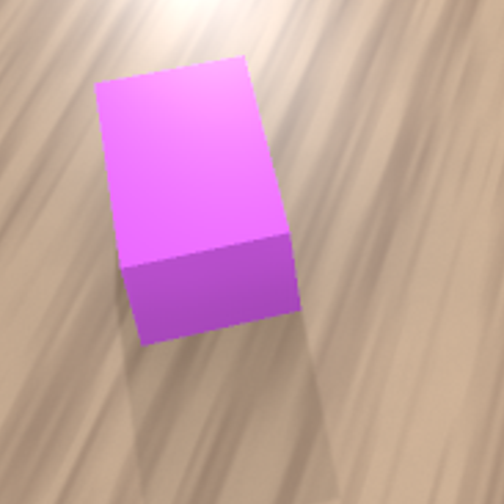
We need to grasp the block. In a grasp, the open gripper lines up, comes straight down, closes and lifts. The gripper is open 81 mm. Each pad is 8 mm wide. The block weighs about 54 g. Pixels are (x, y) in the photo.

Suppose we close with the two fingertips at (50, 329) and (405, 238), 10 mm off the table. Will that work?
Yes
